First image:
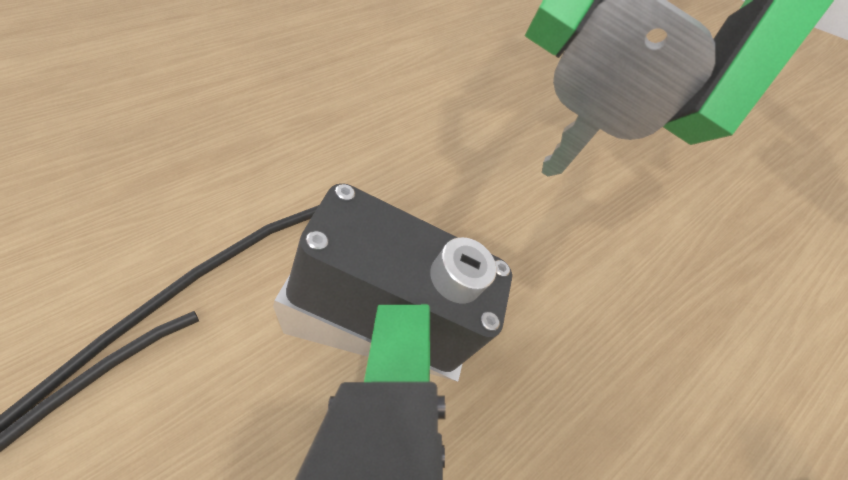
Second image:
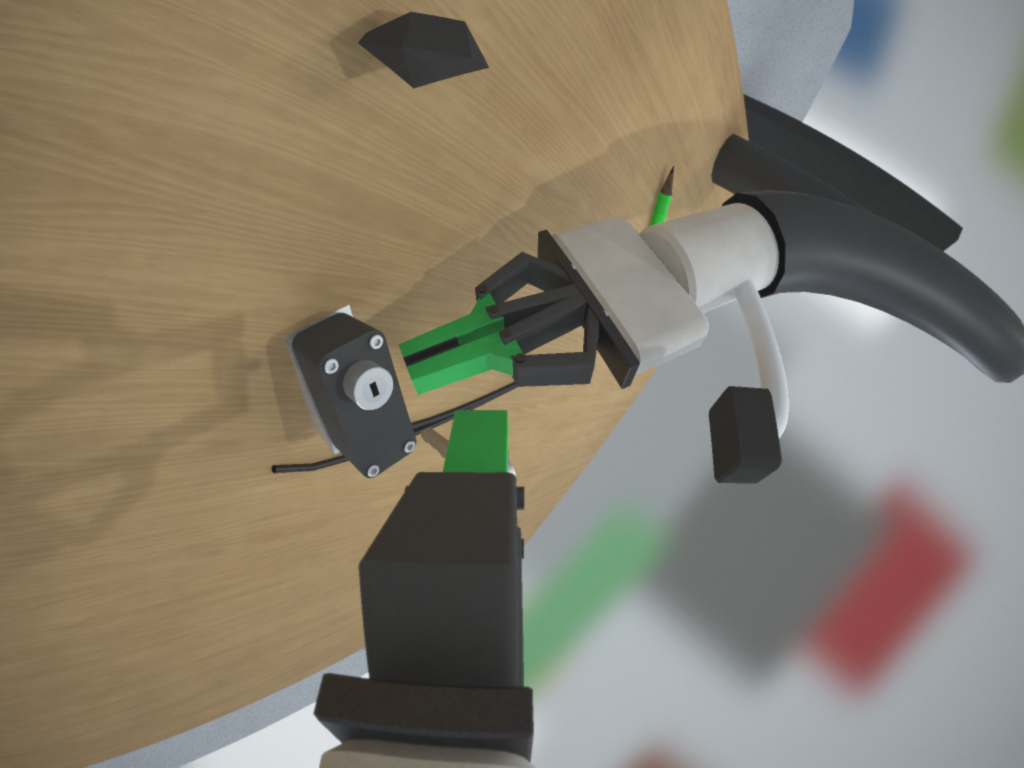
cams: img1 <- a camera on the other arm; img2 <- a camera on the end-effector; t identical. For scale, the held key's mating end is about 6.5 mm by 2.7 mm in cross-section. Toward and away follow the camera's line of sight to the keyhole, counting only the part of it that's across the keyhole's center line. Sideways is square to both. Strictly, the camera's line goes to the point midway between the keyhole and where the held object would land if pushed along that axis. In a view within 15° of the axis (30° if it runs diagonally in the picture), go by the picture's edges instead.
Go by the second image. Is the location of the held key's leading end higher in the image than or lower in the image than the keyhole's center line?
Lower
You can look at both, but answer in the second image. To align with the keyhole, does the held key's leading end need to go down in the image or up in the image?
Up
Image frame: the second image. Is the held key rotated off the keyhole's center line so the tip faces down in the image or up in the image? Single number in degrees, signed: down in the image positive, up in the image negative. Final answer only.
-1
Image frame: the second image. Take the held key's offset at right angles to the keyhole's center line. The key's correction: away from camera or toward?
Away from the camera.
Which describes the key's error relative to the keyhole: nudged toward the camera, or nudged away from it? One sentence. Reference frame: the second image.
It's nudged toward the camera.
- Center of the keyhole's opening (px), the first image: x=470, y=261
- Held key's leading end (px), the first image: x=545, y=172
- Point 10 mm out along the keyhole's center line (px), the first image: x=484, y=245
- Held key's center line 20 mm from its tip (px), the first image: x=592, y=114
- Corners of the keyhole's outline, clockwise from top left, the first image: x=462, y=253, x=480, y=262, x=479, y=270, x=459, y=260
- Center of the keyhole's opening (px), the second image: x=374, y=389
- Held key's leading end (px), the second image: x=423, y=432
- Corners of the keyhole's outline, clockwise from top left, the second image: x=369, y=384, x=375, y=380, x=379, y=394, x=373, y=397
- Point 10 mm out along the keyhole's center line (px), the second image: x=386, y=397
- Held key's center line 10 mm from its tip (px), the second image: x=440, y=445
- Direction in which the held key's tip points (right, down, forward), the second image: [-0.70, -0.36, 0.62]
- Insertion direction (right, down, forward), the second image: [-0.71, -0.34, 0.62]
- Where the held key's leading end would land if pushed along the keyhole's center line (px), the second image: x=367, y=391
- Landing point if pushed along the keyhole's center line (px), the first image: x=475, y=255
